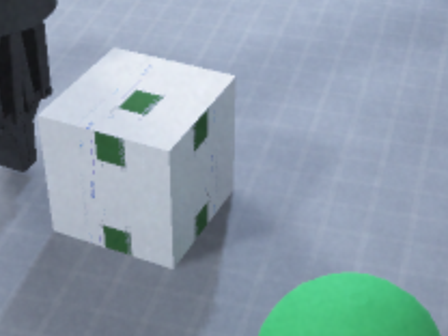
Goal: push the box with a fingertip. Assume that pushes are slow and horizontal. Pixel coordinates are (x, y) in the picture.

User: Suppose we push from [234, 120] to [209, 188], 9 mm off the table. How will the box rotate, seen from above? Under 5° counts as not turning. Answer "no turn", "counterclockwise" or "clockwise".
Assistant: clockwise
